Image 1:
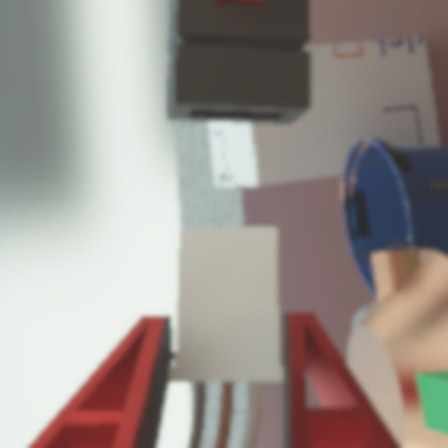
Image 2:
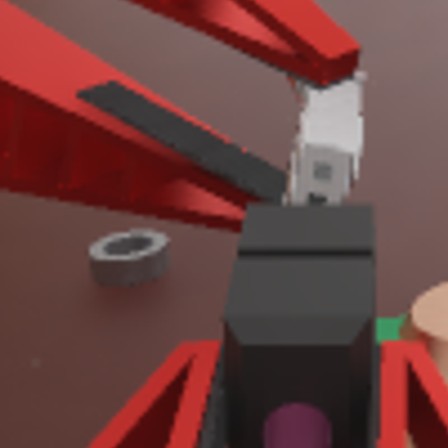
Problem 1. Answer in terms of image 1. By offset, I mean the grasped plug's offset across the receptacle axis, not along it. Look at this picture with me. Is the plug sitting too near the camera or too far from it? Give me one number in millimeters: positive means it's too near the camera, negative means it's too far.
+0.9 mm
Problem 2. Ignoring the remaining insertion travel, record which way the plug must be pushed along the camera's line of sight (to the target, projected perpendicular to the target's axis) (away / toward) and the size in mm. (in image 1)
Away, 0.9 mm
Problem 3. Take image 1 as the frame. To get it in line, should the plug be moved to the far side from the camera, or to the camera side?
To the far side from the camera, 0.9 mm.
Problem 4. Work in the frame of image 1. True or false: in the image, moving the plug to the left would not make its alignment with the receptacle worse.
False
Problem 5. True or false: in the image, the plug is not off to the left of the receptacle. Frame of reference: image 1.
False
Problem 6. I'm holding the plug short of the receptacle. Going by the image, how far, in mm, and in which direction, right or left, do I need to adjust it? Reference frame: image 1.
1.0 mm, right
